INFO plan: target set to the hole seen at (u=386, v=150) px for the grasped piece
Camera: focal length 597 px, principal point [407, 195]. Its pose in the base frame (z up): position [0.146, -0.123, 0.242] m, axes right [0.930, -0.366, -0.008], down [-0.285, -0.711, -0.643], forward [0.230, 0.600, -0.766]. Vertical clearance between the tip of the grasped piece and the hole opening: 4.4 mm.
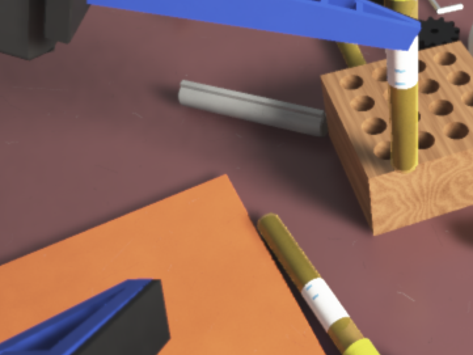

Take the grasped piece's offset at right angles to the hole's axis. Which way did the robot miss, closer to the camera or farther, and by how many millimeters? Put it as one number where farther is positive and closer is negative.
-13.9 mm
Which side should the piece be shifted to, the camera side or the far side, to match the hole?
The far side, 13.9 mm.
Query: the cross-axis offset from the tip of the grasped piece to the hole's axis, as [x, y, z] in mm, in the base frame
[-2.6, 15.6, 0.0]
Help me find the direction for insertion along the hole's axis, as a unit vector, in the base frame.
[0.00, 0.00, -1.00]
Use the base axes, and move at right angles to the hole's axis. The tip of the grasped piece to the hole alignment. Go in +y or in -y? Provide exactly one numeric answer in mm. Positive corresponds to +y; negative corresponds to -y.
15.6
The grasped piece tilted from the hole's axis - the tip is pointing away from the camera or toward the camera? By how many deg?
toward, 2 deg
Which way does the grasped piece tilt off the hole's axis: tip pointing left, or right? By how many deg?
0 deg
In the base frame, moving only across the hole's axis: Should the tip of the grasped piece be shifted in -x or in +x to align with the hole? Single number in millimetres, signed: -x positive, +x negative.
2.6
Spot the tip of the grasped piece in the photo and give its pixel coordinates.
[404, 165]
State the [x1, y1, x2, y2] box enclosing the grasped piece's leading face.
[392, 157, 415, 173]
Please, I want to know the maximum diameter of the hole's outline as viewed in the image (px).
26 px
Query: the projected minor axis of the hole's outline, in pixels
19 px
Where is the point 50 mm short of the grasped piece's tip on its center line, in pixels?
[402, 72]
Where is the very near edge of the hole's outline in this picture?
[387, 159]
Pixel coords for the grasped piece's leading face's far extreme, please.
[403, 157]
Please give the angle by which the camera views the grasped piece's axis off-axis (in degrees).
45 deg
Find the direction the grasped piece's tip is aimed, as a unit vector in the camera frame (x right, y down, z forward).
[0.01, 0.67, 0.74]
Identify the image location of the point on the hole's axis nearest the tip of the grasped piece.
[386, 143]
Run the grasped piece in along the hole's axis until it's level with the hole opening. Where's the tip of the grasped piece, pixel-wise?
[404, 171]
